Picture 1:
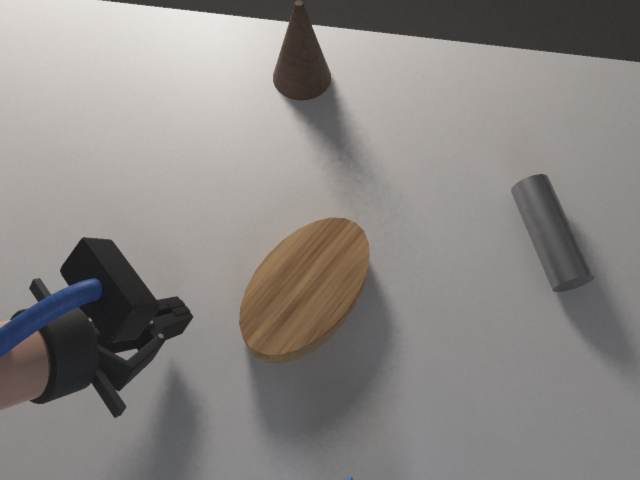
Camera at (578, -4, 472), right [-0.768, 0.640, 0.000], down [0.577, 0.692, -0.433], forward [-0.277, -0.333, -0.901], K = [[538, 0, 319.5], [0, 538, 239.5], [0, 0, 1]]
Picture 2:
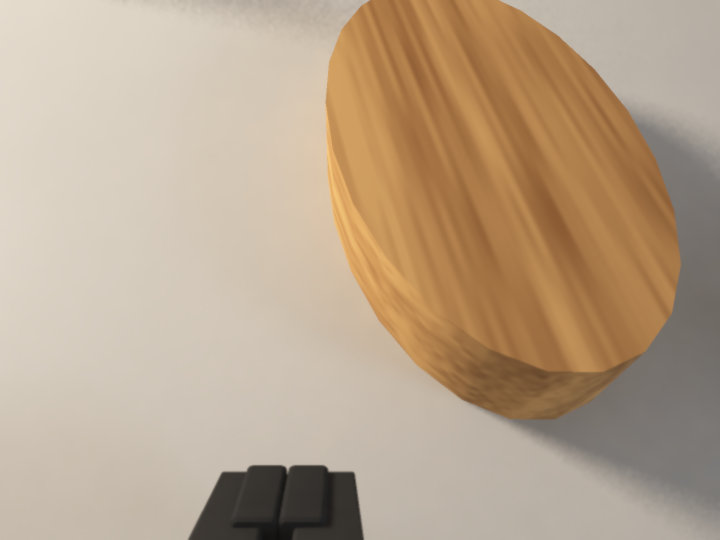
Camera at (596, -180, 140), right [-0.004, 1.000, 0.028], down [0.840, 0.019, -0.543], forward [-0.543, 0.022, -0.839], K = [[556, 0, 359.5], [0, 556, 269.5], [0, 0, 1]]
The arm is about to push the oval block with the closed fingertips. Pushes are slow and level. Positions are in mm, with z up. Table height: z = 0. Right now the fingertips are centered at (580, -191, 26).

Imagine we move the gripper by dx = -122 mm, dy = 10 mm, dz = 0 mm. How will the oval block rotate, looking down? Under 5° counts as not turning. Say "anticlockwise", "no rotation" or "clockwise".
clockwise

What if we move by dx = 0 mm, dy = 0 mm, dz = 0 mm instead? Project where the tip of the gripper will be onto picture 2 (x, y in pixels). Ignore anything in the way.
(288, 525)
